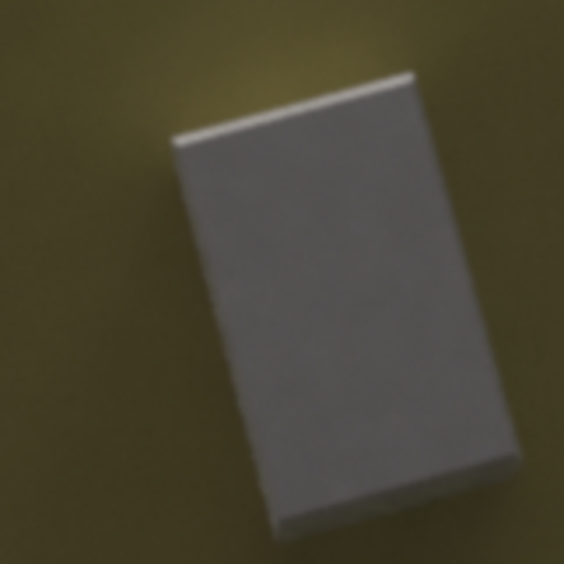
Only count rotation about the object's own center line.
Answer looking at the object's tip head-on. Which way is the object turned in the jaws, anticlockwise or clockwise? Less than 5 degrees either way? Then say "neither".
Anticlockwise
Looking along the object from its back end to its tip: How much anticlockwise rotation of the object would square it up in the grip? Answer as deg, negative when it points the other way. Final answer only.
+14
